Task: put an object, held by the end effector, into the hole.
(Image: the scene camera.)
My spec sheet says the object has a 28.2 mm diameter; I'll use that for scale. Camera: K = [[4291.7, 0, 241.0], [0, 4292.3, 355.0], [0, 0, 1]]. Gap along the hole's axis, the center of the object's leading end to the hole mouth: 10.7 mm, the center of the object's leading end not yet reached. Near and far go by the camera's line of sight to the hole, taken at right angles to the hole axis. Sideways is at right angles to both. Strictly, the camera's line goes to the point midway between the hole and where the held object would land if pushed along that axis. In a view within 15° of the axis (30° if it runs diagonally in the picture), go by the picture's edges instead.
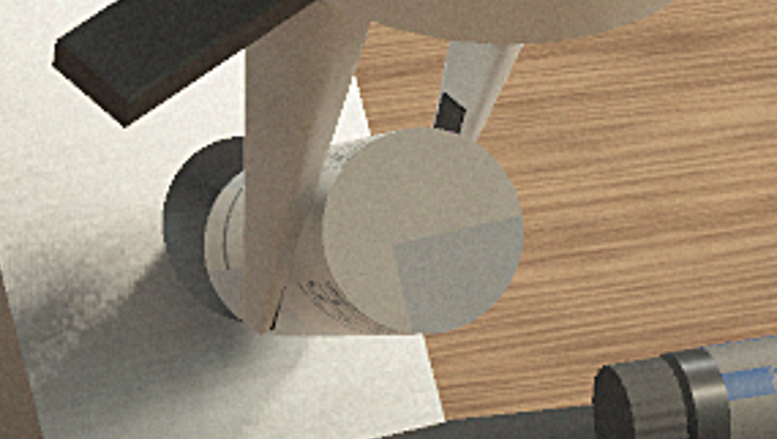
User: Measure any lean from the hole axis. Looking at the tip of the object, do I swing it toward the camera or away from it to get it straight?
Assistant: Toward
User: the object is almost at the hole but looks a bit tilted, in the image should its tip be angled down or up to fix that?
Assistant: its tip should be angled down.
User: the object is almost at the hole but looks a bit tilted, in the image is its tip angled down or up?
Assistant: its tip is angled up.
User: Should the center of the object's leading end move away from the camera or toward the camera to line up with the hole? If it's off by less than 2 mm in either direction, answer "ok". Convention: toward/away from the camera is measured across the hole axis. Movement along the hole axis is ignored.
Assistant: ok
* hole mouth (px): (251, 229)
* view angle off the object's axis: 12°
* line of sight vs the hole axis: 24°
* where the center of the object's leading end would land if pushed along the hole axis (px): (267, 258)
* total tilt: 14°
